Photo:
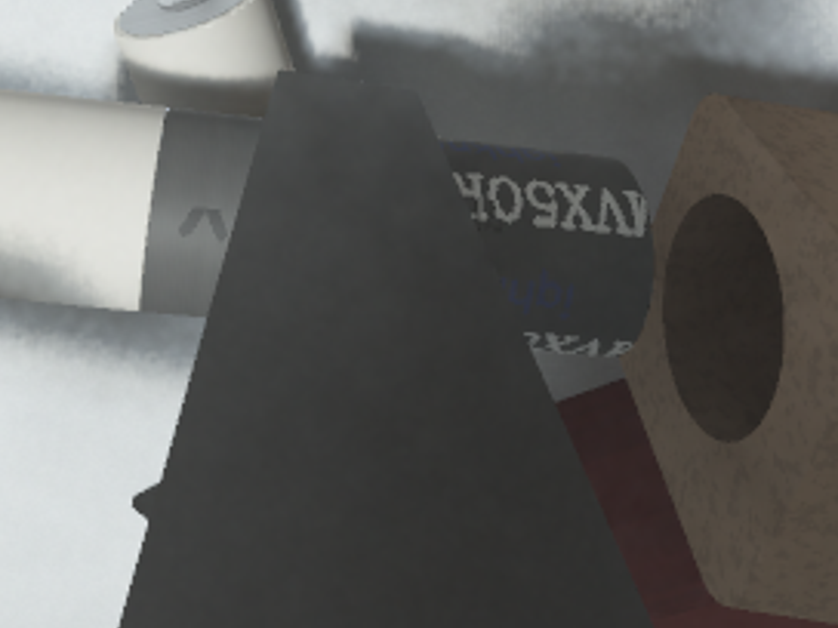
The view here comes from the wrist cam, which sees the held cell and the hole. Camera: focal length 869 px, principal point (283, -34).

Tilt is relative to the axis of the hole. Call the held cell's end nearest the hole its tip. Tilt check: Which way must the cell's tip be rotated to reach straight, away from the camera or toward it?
The tip must be rotated 3.3° toward the camera.

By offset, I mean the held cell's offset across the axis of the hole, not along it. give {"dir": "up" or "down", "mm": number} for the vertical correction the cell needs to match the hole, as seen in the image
{"dir": "down", "mm": 4.2}

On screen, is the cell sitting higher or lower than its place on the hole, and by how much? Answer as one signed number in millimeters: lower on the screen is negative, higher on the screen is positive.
+4.2 mm

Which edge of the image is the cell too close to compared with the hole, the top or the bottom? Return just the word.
top

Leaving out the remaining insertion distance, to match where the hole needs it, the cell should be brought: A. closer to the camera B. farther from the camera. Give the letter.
A

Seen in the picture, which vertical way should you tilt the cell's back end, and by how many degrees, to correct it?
Up, 2.8°

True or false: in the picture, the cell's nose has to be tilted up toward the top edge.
False

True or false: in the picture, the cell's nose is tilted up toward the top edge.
True
